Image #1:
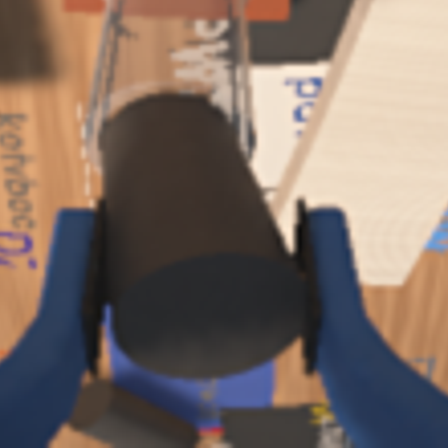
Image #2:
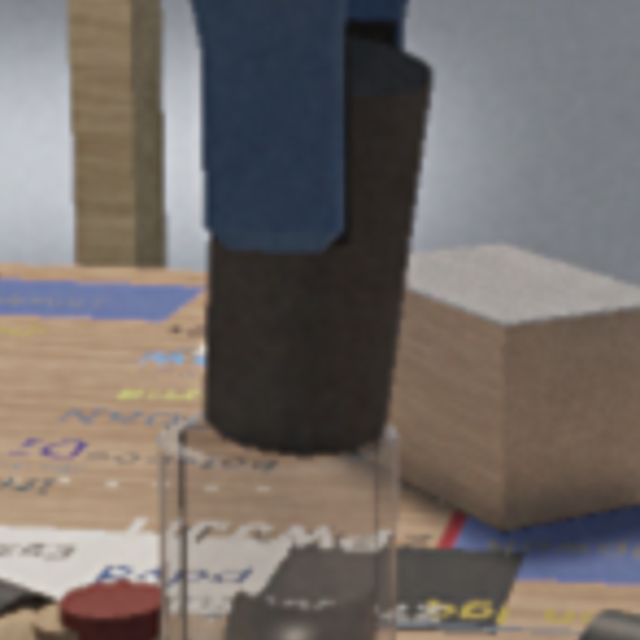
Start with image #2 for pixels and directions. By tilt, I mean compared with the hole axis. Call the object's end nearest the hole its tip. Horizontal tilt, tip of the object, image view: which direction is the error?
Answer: Left

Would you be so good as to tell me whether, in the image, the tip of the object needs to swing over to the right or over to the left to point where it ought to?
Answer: It needs to swing 5° over to the right.

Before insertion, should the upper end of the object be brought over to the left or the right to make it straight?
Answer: left

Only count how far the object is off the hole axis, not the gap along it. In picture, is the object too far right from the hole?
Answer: Yes

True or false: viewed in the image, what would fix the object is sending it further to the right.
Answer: False

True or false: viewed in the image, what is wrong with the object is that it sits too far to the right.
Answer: True

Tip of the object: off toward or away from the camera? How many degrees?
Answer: Away, 10°

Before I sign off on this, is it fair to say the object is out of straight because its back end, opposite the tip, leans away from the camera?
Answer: No
